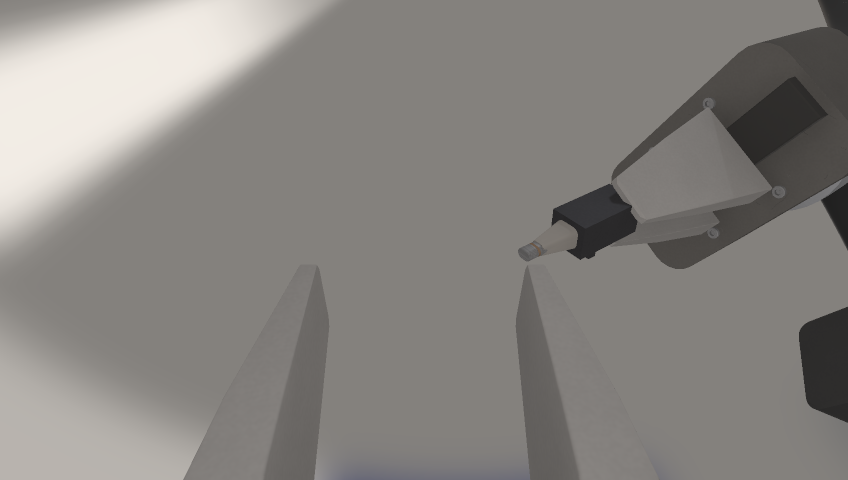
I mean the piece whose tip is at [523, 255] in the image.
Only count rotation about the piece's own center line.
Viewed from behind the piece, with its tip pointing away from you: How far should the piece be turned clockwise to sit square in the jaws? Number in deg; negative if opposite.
-32
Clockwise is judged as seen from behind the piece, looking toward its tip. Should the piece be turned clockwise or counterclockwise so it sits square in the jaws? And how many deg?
counterclockwise, 32°
